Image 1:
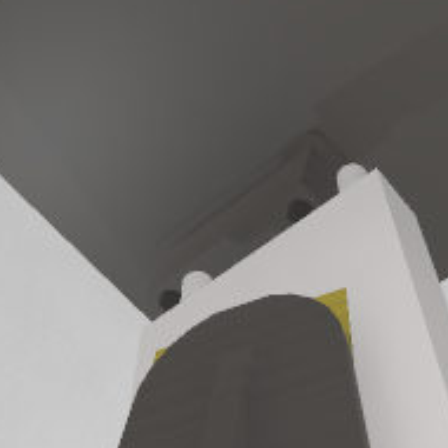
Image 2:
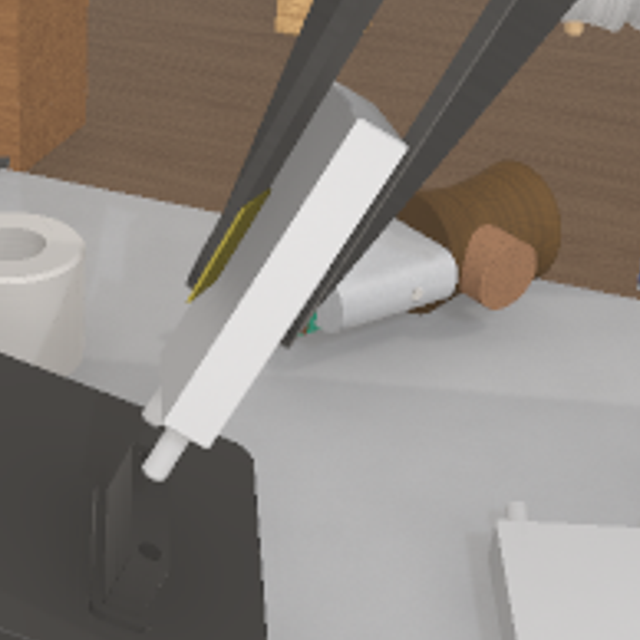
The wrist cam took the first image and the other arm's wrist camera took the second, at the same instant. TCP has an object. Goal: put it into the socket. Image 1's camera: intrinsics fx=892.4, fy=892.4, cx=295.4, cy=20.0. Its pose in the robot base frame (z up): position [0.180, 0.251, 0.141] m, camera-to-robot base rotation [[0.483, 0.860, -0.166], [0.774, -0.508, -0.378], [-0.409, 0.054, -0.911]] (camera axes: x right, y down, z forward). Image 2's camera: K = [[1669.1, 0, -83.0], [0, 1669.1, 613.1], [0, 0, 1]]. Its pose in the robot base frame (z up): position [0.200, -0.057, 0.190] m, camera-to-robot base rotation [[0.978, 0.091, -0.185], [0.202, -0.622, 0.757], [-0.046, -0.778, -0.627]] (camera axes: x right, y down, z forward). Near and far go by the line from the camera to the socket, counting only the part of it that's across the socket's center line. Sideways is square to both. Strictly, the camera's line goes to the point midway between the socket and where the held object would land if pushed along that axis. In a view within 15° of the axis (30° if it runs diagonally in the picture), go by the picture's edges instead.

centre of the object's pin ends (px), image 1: (273, 229)
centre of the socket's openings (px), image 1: (234, 258)
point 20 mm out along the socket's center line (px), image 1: (198, 354)
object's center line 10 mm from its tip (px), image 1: (276, 271)
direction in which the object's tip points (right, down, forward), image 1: [-0.06, -0.32, 0.94]
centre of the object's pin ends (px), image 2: (150, 447)
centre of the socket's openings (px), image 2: (150, 503)
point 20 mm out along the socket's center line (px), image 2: (203, 411)
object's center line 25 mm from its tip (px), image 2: (230, 325)
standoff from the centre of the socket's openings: 4 mm
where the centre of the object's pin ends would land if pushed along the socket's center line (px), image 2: (141, 464)
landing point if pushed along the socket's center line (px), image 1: (278, 214)

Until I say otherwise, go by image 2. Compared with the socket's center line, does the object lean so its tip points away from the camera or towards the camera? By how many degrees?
13 degrees towards

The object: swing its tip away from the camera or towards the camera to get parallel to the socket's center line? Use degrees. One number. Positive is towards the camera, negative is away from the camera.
-13

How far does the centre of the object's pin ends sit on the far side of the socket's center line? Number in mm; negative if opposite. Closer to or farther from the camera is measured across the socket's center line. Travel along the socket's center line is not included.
10

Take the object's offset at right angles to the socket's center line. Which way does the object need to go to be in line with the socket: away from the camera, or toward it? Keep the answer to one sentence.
It needs to go toward the camera.

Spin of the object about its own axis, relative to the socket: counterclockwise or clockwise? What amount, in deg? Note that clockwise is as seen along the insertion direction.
6 degrees clockwise

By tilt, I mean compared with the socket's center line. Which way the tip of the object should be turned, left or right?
It should be turned to the right.

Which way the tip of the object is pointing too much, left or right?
It points too much to the left.

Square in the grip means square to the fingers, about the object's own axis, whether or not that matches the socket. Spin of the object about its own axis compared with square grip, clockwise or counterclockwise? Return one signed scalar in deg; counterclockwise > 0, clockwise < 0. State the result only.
15

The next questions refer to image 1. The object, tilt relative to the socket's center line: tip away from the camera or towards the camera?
away

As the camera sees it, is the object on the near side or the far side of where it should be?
the near side

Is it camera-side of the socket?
Yes.
